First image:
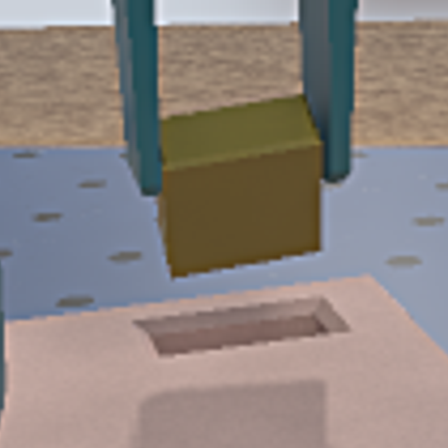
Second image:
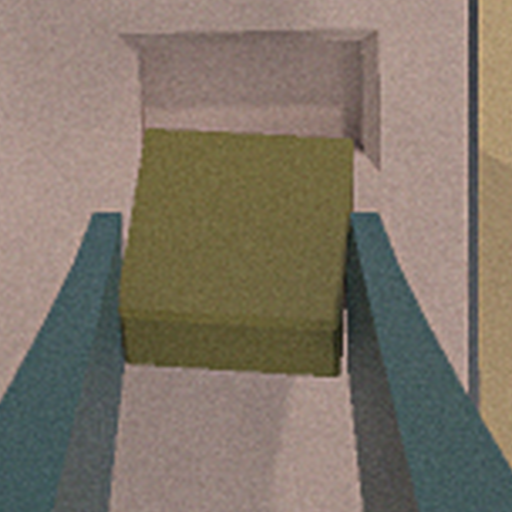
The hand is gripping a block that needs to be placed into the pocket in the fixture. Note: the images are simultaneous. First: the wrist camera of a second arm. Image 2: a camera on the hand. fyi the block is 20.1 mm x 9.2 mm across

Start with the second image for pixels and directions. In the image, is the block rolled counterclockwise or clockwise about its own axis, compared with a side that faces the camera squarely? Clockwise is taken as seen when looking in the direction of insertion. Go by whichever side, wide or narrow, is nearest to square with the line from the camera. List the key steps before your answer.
Across its leading end, its midline runs from (156, 152) to (347, 163)
Square to the camera, that would run from (156, 146) to (347, 169)
So it's rolled about 6° counterclockwise
Answer: Counterclockwise
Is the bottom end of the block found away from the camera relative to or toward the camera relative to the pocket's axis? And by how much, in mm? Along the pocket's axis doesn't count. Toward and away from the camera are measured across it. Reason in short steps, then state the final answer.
The second image: leading end at (251, 157), pocket at (250, 104)
The first image: leading end at (240, 242), pocket at (240, 325)
Let g be the gap along the axis, d the offset away from the second image's camera, and s the offset to the right in the second image
s ≈ 0.6 mm
In the second image it looks 5.2 mm out along the axis: 0.31 g + 0.95 d = 5.2
In the first image it looks 10.8 mm out along the axis: 0.95 g - 0.32 d + 0.02 s = 10.8
Solving: g = 11.9 mm, d = 1.6 mm
Answer: 1.6 mm away
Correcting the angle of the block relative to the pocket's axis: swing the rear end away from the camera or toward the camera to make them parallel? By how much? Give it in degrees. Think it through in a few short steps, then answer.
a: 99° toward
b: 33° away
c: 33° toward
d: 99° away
Leading end at (251, 157)
20 mm back along its center line: (231, 332)
If it were straight, that would be at (246, 235)
The difference has a component of 113.1 px away from the camera
At about 10.39 px/mm, that's 113.1 / 10.39 = 10.9 mm
Its rear end leans asin(10.9 / 20) = 33° that way, so its leading end points toward the camera
Answer: c
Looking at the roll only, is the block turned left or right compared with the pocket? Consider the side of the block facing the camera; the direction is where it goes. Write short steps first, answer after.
Across its leading end, its midline runs from (156, 152) to (347, 163)
Matched to the pocket, that would run from (157, 154) to (347, 161)
So it's rolled about 2° right
Answer: Right
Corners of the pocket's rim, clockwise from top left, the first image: (147, 323), (313, 301), (336, 328), (162, 352)
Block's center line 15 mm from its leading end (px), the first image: (236, 164)
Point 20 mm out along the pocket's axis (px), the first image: (231, 181)
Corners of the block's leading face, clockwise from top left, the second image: (153, 128), (347, 138), (347, 187), (159, 176)
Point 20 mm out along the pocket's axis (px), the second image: (244, 171)
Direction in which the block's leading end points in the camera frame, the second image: [0.10, -0.74, 0.67]
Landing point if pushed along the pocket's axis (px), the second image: (254, 119)
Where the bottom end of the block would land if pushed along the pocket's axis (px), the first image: (245, 329)
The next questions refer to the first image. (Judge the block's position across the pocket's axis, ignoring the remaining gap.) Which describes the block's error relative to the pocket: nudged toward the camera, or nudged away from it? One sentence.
It's nudged toward the camera.
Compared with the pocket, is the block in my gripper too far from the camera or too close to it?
It's too close to the camera.
